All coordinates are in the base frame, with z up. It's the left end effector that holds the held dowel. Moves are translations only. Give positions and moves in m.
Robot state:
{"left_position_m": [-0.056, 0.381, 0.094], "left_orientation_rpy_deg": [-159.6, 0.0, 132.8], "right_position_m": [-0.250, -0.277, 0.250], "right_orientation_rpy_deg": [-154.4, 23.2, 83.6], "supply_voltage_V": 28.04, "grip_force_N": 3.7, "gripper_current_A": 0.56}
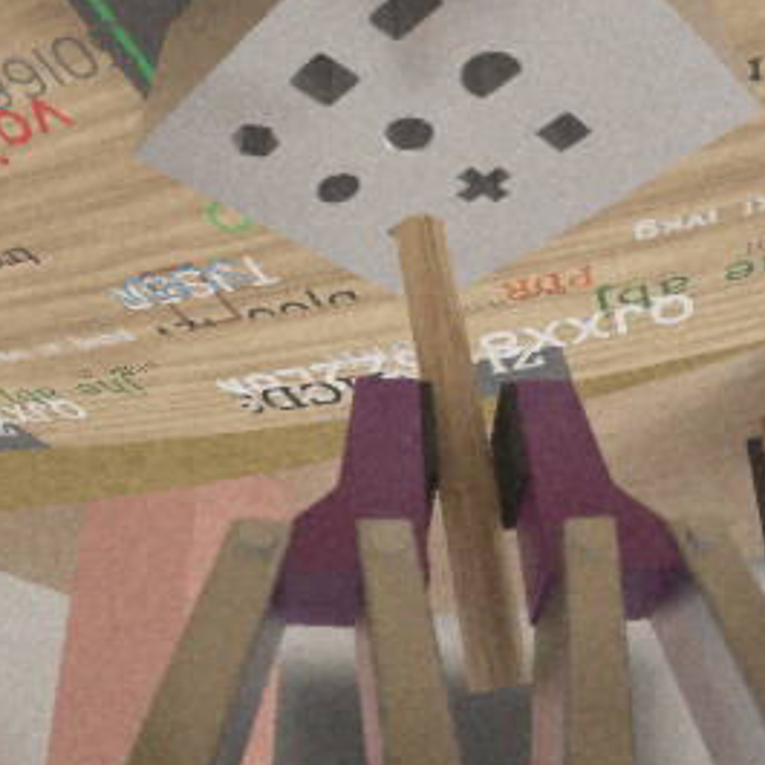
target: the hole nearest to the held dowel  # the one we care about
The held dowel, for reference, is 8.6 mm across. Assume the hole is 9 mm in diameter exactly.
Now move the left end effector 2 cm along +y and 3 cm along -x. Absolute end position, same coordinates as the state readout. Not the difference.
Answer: [-0.086, 0.401, 0.094]
